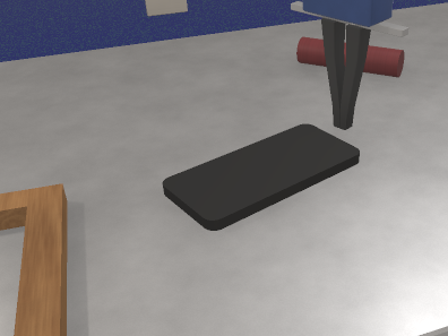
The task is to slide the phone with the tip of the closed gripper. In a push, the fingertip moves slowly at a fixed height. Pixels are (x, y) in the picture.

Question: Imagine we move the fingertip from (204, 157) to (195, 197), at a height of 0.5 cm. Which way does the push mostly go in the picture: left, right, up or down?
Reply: down

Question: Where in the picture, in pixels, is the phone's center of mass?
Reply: (265, 170)

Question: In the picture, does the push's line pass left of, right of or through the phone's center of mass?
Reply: Left of it

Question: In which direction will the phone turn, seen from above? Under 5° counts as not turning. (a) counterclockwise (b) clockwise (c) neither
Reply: a
